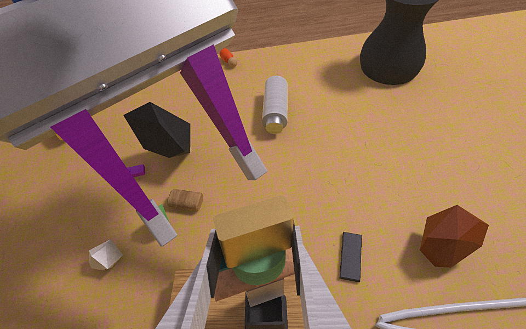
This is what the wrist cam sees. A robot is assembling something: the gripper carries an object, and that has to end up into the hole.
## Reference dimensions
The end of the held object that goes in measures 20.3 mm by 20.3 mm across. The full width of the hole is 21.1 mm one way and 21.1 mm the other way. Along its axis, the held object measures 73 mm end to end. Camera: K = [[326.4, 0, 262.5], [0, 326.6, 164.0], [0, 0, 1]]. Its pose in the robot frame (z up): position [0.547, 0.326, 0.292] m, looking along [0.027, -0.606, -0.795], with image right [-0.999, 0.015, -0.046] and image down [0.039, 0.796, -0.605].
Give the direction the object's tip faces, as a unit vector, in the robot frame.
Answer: [0.00, 0.08, -1.00]

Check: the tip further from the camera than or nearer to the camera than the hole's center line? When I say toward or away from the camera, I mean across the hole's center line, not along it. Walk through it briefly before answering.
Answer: Tip at (261, 285), hole at (264, 303)
Gap along the axis ≈ 18.1 mm
Pushed straight in, it lands at (263, 296)
Its miss has a component of 7.7 px further from the camera
Scale that way ≈ 1.63 px/mm
Offset = 7.7 / 1.63 = 4.7 mm
Final answer: Further

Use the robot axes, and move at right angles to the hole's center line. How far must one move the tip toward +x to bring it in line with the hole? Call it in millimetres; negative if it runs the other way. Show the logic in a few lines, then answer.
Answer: Move to the right ≈ 0.3 mm, along [-0.99, -0.11, -0.01]
Move further from the camera ≈ -4.7 mm, along [0.11, -0.99, -0.08]
x: 0.3 × -0.99 + -4.7 × 0.11 = -0.8 mm
Final answer: -0.8

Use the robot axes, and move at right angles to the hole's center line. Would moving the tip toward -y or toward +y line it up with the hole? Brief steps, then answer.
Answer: Move to the right ≈ 0.3 mm, along [-0.99, -0.11, -0.01]
Move further from the camera ≈ -4.7 mm, along [0.11, -0.99, -0.08]
y: 0.3 × -0.11 + -4.7 × -0.99 = 4.6 mm
Final answer: +y

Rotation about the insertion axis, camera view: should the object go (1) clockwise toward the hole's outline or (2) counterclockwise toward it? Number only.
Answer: 1

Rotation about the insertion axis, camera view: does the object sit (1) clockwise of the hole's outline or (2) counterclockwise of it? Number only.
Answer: 2

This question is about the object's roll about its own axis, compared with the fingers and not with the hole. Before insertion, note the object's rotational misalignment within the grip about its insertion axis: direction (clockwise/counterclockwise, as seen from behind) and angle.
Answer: Counterclockwise, 18°

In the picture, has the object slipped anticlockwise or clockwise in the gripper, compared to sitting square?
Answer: anticlockwise

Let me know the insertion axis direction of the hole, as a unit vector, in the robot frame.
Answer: [0.00, 0.08, -1.00]

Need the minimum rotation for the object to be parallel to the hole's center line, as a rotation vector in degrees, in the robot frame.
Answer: [0, 0, 0]

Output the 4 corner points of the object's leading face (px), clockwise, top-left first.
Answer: (241, 275), (271, 265), (283, 295), (251, 306)

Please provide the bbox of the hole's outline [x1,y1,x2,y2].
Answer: [247, 286, 282, 322]

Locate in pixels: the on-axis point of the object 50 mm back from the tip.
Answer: (256, 243)

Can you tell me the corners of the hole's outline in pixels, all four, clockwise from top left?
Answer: (248, 287), (280, 286), (282, 321), (247, 322)

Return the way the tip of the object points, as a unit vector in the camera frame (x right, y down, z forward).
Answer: [0.05, 0.67, 0.74]

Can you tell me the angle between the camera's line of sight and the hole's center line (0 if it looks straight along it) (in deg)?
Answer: 19 degrees
